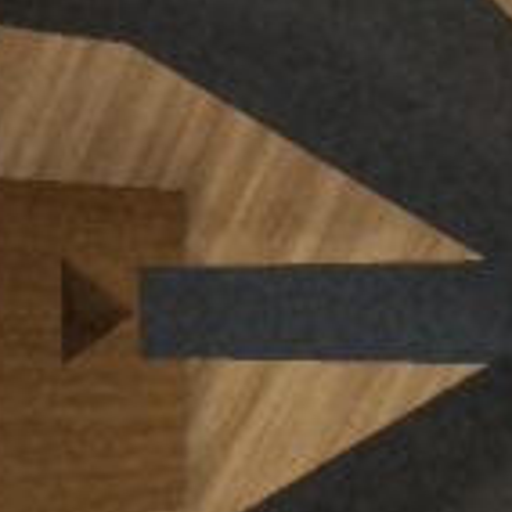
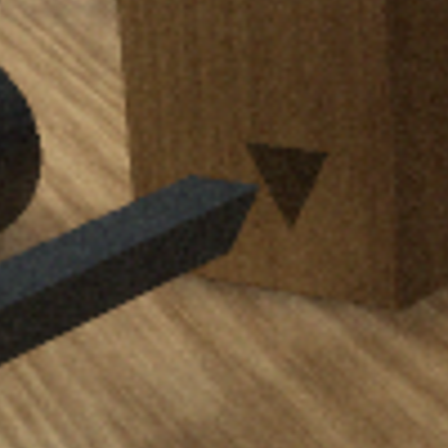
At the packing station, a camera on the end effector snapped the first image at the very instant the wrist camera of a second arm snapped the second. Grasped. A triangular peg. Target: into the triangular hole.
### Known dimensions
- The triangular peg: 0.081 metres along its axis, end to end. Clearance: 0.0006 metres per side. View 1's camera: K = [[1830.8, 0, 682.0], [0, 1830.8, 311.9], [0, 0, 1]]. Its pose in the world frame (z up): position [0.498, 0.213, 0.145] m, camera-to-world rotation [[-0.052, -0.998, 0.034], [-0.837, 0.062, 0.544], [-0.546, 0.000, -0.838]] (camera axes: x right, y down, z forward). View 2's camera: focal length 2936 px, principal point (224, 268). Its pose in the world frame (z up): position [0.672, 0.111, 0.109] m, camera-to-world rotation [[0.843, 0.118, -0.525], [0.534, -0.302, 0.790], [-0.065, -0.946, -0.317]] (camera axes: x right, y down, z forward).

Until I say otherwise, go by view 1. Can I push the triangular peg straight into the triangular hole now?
Yes. It's lined up and straight, so push it straight in.
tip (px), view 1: (159, 312)
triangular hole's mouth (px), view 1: (87, 312)
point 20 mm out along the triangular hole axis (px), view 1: (219, 312)
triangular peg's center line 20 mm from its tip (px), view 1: (299, 312)
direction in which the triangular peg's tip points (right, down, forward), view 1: [-0.84, 0.00, 0.55]
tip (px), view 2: (227, 204)
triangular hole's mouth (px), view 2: (287, 175)
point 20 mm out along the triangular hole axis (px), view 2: (178, 227)
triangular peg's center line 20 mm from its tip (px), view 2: (112, 258)
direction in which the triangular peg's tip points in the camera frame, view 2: [0.58, -0.29, 0.76]
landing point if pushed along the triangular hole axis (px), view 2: (287, 175)
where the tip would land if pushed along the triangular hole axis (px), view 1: (88, 312)
